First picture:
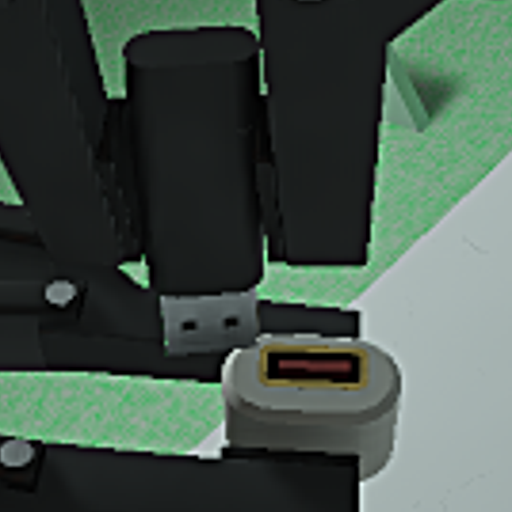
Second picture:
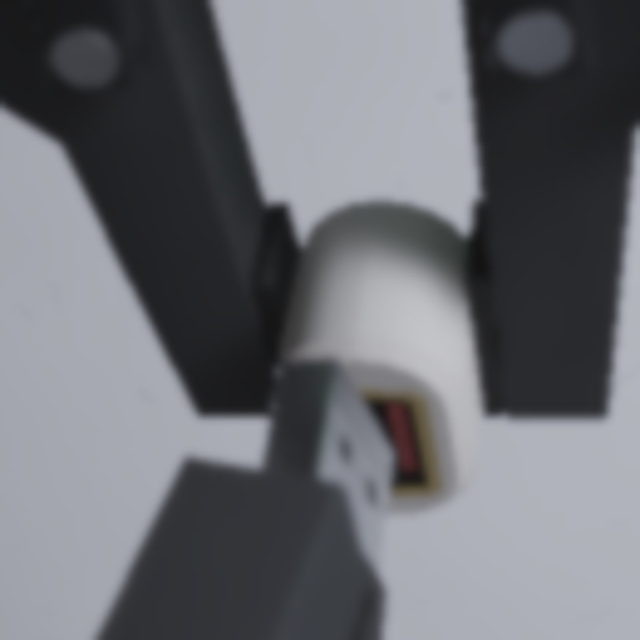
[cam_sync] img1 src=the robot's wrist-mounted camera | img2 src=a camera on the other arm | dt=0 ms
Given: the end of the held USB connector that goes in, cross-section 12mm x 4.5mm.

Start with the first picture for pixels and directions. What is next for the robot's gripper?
Turn the held USB connector 11 deg clockwise, as seen from its back end. Shift the held USB connector 14 mm to the right. Then push it straight in.

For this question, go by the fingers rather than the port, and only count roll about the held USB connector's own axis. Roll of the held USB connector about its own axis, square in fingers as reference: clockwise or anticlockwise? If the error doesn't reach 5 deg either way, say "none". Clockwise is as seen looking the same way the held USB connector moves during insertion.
Anticlockwise

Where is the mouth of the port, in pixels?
(313, 366)

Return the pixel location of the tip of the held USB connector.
(211, 339)

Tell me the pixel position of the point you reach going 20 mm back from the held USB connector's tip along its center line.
(202, 229)

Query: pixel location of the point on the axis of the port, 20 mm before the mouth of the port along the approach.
(316, 264)

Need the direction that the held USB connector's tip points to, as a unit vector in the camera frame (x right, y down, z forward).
[-0.04, 0.75, 0.66]

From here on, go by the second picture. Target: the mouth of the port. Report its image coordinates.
(390, 445)

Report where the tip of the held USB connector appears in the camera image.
(338, 408)

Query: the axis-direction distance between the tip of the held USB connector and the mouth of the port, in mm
6 mm

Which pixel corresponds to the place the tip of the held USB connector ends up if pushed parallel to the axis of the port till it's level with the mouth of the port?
(349, 341)

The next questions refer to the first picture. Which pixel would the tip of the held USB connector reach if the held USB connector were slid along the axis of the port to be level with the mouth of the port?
(214, 369)
